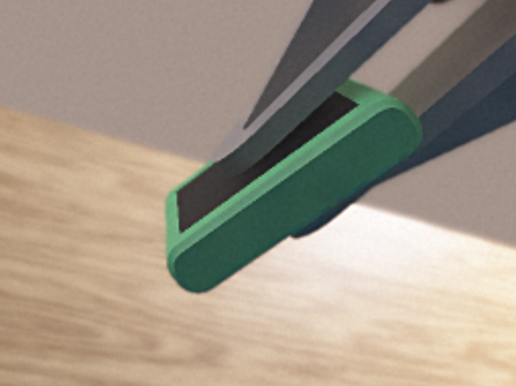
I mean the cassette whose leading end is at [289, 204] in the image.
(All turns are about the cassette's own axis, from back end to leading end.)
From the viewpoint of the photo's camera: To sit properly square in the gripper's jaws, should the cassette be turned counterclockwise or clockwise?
counterclockwise

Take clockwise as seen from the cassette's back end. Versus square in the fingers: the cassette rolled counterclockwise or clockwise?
counterclockwise

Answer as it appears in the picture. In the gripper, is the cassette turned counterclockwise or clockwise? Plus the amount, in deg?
clockwise, 7°

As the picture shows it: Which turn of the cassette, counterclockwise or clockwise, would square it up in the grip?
counterclockwise
